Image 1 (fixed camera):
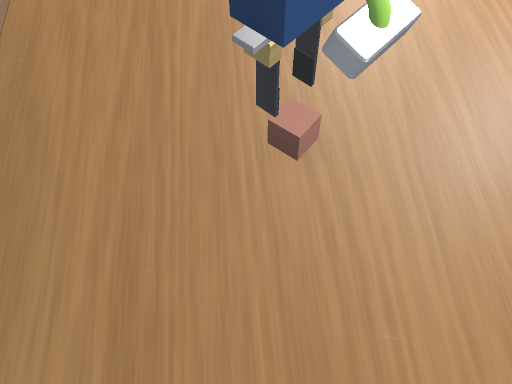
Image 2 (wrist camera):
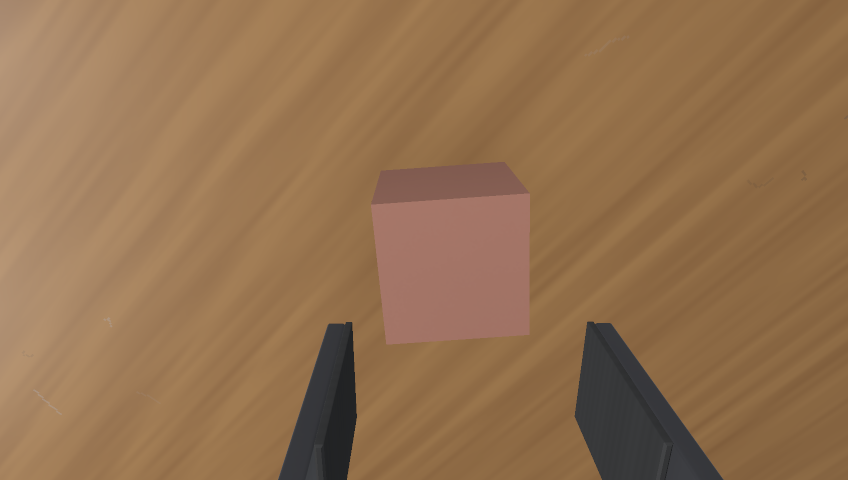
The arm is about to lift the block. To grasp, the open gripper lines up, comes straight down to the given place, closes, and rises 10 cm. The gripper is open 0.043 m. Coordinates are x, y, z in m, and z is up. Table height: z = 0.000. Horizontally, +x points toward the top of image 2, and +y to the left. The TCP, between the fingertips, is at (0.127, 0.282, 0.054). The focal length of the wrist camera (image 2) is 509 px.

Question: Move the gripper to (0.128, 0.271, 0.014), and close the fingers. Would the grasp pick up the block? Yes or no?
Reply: No

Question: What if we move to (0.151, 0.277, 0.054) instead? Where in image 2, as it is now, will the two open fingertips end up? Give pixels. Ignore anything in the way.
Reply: (375, 251) and (621, 251)

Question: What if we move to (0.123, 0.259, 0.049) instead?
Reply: (472, 369) and (683, 368)

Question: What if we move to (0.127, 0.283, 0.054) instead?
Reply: (350, 371) and (576, 370)

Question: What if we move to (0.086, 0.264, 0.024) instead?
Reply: (438, 430) and (594, 429)

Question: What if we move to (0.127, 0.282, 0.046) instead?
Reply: (359, 347) and (567, 347)
